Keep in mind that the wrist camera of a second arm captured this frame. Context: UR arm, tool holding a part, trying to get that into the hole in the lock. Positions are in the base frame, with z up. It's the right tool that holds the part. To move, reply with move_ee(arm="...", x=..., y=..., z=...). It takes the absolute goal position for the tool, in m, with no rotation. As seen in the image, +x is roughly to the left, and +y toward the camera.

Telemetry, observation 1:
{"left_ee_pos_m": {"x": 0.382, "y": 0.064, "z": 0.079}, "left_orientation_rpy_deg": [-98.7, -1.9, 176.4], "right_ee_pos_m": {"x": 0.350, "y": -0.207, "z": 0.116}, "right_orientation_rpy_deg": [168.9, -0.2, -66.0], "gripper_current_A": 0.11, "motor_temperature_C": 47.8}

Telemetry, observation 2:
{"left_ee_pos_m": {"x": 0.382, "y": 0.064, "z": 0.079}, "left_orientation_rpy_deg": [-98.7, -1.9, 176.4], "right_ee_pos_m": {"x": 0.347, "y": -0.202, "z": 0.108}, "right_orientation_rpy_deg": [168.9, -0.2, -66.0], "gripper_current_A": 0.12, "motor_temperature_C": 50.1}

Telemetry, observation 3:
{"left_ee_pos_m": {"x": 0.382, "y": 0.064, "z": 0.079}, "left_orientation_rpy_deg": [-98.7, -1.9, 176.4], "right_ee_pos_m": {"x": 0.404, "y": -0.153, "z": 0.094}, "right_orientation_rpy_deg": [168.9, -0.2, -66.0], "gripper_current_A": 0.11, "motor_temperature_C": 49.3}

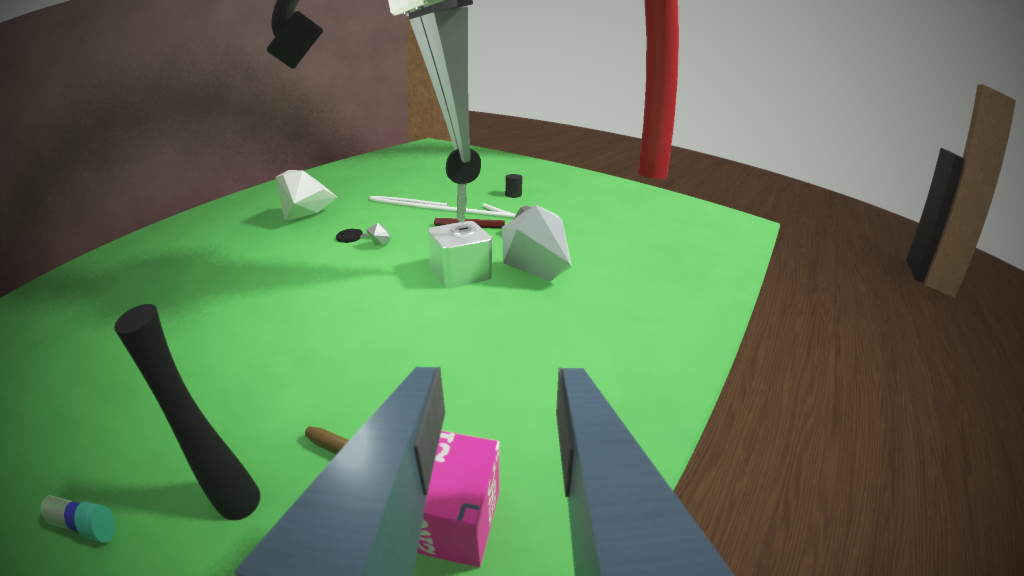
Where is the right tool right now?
{"x": 0.404, "y": -0.153, "z": 0.094}
